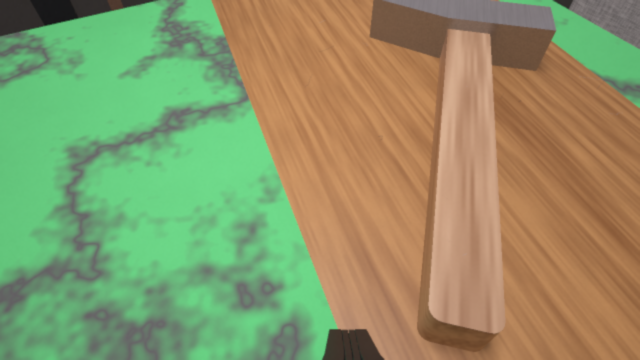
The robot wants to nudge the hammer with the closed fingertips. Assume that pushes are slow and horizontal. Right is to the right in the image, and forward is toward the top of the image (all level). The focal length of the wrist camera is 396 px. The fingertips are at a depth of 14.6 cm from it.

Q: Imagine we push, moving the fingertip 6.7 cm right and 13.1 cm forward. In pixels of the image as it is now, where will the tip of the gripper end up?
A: (455, 116)

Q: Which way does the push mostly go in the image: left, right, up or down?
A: up

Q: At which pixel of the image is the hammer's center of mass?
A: (470, 39)

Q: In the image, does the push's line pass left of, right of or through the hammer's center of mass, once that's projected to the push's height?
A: Right of it

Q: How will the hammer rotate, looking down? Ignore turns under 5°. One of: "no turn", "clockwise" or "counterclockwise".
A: counterclockwise

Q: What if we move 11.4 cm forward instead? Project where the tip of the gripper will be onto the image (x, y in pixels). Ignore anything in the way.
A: (338, 137)
